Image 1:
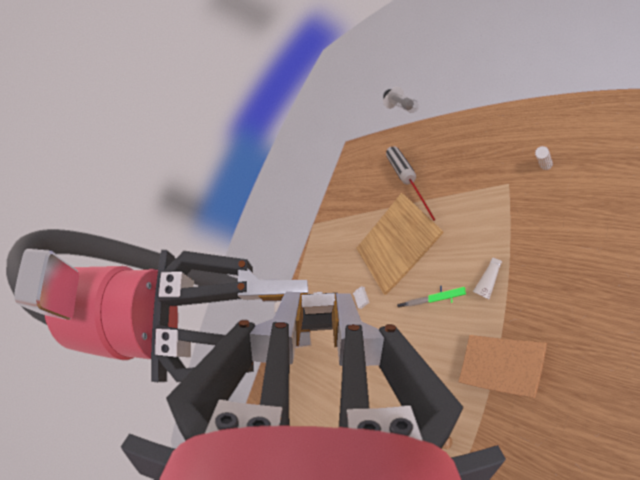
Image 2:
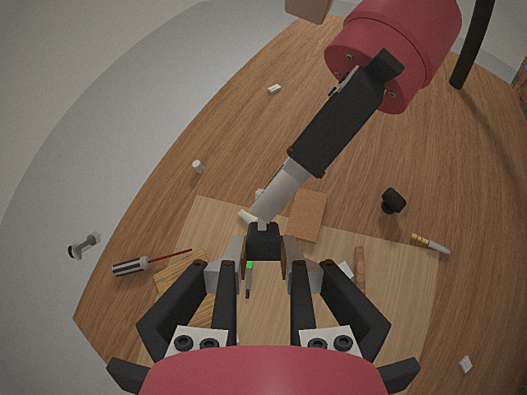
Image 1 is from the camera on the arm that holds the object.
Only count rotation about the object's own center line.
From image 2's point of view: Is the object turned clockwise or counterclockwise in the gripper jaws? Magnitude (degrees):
5° counterclockwise
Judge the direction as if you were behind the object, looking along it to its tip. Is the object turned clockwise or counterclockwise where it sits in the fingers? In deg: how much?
5° counterclockwise
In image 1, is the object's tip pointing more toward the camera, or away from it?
Away
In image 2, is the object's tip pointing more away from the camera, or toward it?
Away
